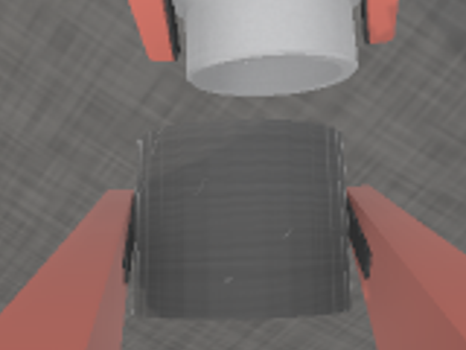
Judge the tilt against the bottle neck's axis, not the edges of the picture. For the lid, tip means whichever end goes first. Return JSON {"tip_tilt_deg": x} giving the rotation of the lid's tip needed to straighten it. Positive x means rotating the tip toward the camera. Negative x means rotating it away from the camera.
{"tip_tilt_deg": 2}
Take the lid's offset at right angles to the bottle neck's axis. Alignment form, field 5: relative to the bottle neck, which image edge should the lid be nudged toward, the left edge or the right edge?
Right edge
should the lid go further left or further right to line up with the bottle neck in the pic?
further right
